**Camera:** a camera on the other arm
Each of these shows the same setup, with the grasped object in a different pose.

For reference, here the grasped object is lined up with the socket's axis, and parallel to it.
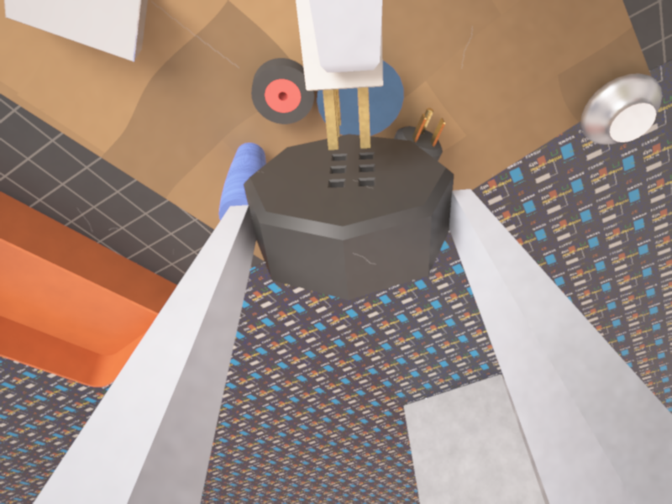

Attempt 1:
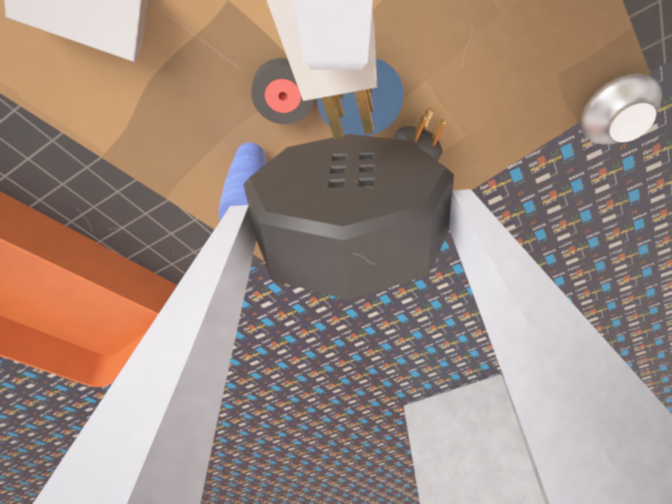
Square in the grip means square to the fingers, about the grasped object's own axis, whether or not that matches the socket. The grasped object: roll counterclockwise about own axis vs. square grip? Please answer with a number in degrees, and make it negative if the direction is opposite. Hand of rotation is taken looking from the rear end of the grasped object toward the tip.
-1
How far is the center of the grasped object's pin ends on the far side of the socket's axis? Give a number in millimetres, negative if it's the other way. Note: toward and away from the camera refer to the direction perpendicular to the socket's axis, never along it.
5.0
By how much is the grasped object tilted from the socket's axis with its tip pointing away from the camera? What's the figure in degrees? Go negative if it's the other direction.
20
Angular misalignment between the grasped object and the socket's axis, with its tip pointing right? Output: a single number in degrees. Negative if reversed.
9

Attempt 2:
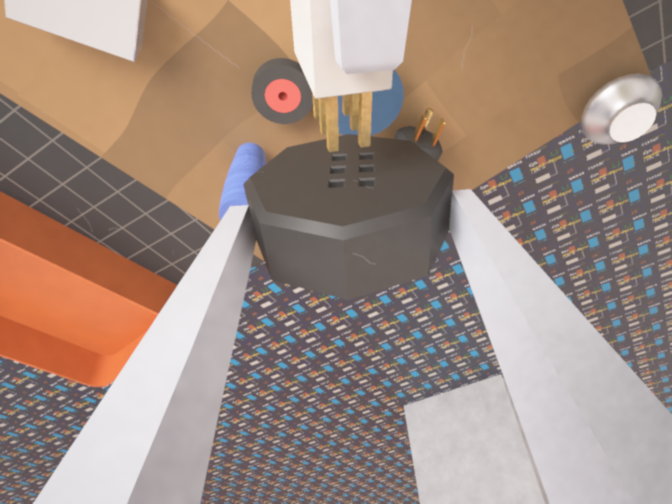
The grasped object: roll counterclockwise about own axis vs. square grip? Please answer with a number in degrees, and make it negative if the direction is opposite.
0
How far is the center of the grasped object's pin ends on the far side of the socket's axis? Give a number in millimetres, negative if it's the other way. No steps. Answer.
-1.7
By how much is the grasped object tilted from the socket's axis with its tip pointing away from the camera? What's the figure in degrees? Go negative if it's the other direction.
9
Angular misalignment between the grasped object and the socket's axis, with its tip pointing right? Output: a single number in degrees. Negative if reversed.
-3

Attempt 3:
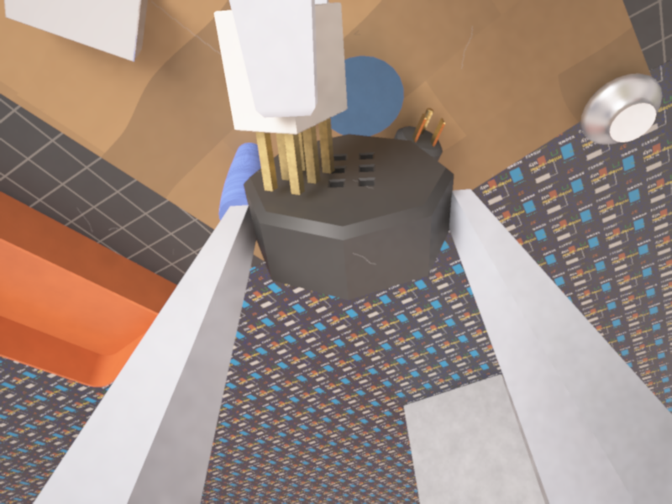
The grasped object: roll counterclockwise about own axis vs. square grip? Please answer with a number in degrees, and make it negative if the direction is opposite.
-24
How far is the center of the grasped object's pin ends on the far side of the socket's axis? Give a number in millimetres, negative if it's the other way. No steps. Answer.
-6.5
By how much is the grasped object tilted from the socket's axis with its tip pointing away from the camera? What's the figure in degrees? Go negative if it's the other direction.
-7
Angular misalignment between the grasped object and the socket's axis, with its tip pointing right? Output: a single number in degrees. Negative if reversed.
-1

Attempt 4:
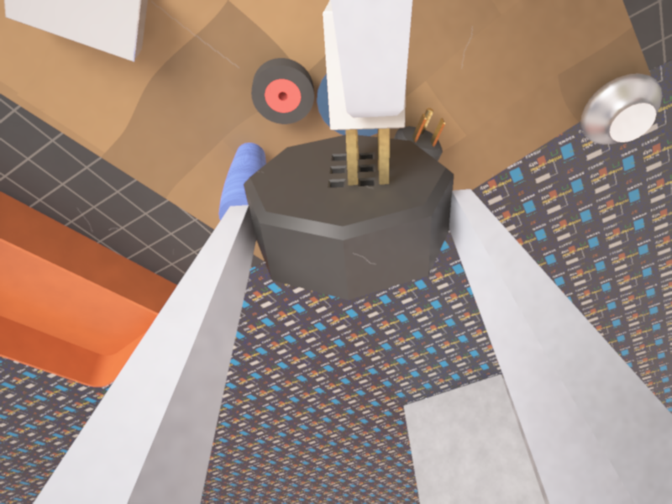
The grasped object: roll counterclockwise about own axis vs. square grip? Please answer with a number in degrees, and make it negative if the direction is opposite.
0
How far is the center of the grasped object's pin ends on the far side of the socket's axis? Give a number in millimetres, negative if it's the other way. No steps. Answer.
-2.0
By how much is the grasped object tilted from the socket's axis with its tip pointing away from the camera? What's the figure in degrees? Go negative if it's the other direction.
-2
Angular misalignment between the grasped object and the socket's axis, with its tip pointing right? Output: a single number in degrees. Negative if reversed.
-1

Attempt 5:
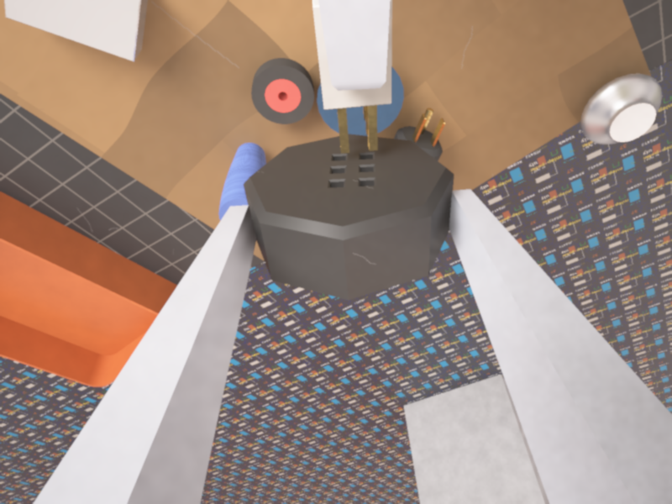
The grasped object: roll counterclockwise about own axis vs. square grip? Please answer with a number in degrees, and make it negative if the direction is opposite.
5
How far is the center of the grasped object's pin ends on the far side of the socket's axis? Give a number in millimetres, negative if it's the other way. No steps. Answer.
13.9
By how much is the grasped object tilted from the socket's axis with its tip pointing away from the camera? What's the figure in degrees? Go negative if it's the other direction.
11
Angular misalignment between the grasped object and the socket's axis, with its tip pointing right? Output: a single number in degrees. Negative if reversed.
0

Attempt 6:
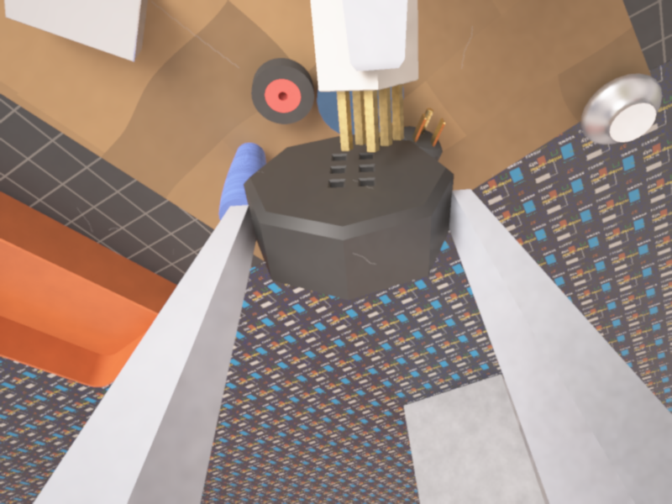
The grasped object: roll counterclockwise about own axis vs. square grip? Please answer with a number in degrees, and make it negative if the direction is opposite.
-28
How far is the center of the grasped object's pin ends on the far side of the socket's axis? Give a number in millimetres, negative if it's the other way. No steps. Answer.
6.7
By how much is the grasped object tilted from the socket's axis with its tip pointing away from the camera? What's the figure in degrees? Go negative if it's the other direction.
-12
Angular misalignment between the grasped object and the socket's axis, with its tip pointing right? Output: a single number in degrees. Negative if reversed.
1

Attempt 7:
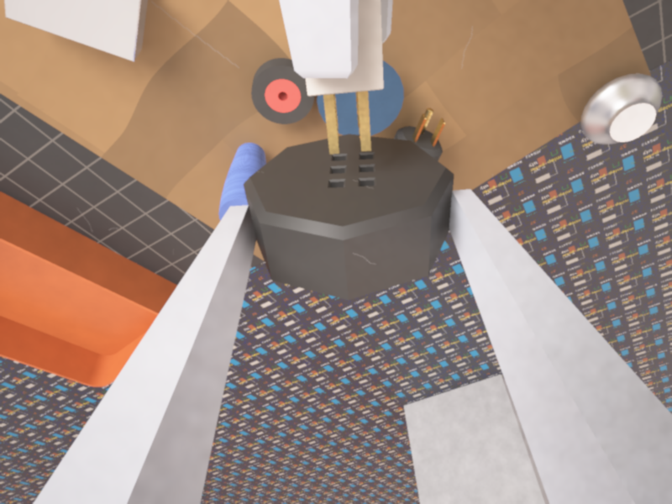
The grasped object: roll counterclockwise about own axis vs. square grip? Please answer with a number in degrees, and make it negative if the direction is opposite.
18
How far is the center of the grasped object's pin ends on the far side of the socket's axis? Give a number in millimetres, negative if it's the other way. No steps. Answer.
0.2
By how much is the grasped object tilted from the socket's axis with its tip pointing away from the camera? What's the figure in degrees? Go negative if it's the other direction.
0
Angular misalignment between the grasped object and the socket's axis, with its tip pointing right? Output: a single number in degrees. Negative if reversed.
1
